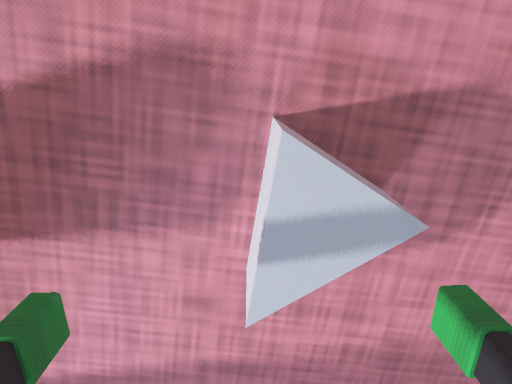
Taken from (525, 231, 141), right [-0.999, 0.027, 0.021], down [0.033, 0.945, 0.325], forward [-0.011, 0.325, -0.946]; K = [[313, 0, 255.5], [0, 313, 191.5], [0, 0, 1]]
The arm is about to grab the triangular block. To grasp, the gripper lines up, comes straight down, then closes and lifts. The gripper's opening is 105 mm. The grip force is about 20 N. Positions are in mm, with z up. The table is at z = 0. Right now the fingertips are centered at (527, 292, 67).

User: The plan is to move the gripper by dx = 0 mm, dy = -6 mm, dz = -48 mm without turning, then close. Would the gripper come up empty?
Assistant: Yes

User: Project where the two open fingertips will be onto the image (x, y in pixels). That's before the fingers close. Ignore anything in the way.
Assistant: (125, 224) and (373, 220)
